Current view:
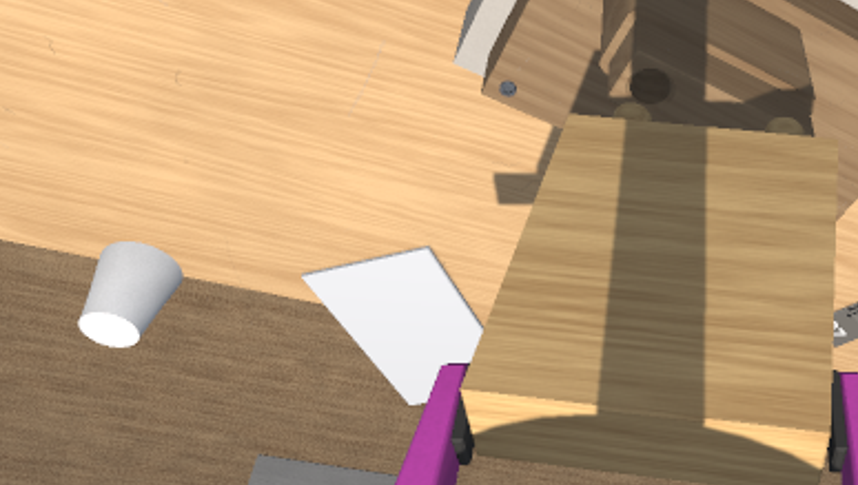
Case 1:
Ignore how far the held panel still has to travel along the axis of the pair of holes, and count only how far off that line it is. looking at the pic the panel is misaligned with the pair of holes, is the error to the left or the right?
to the left
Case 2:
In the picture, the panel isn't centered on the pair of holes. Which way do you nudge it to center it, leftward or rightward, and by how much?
Rightward, 1 mm
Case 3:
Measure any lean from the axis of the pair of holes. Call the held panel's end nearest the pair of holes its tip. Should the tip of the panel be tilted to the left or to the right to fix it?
The tip should be tilted to the left.
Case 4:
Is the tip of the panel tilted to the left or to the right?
The tip is tilted to the right.
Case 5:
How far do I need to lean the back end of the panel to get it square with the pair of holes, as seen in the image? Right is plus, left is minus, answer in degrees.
10°
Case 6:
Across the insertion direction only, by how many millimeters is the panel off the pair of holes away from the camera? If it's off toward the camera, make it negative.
-4 mm
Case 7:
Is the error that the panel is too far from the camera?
No
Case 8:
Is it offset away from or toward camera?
Toward
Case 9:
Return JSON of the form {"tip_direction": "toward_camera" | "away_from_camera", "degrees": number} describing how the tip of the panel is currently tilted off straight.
{"tip_direction": "away_from_camera", "degrees": 3}
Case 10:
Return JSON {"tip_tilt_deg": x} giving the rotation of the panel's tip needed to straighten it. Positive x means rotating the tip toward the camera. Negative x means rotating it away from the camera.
{"tip_tilt_deg": 3}
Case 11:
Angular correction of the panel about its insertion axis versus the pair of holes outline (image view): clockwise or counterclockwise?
clockwise
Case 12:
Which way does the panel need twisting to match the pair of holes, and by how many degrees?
Clockwise, 30°
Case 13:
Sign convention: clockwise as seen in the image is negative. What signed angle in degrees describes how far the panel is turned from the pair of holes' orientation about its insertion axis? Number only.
30
